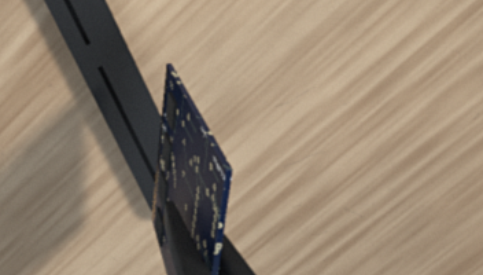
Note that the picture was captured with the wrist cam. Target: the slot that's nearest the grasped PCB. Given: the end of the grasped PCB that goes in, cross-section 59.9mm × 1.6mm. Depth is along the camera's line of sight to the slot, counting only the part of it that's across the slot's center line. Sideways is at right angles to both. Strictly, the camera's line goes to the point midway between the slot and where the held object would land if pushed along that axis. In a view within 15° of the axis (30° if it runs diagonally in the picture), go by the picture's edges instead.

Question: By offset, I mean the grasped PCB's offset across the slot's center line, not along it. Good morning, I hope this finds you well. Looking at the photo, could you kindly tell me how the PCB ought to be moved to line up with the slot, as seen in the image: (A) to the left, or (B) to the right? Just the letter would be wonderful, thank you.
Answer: A
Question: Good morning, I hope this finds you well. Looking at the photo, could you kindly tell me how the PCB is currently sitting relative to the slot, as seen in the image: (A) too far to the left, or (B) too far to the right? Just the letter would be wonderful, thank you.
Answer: B
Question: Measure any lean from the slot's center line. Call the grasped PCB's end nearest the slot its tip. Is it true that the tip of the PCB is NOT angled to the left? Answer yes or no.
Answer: yes
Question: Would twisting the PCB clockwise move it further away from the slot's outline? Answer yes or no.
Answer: Yes
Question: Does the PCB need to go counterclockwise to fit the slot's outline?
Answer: Yes
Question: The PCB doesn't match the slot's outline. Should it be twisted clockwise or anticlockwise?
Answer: anticlockwise
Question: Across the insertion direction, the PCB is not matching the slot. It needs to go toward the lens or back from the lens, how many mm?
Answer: Back from the lens, 3 mm.
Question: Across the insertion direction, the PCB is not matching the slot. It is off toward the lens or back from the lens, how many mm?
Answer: Toward the lens, 3 mm.
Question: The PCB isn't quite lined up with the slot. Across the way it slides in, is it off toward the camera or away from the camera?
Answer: toward
